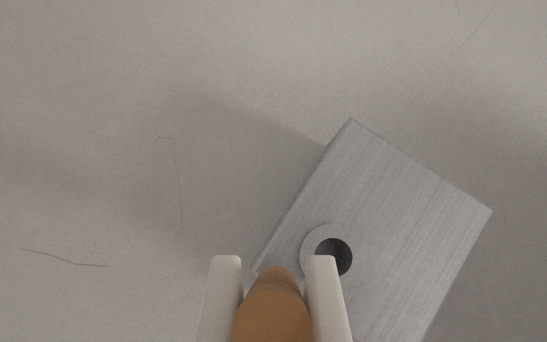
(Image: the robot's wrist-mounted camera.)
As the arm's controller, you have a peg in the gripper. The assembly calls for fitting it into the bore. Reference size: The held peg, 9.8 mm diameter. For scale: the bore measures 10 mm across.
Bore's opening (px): [333, 257]
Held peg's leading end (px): [275, 287]
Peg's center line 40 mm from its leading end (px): [272, 319]
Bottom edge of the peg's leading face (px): [276, 310]
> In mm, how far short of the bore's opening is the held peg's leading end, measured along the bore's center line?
Unclear when looking along the axis: probably 4 to 17 mm. A side view would settle it.
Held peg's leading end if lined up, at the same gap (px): [343, 259]
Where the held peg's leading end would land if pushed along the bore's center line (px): [273, 282]
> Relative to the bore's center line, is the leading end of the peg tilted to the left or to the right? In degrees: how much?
Right, 4 degrees
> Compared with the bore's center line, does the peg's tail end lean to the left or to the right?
Left
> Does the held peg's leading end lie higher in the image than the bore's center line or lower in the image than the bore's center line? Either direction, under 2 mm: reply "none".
Lower
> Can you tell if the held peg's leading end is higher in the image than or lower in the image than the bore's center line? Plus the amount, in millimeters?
Lower, 6 mm
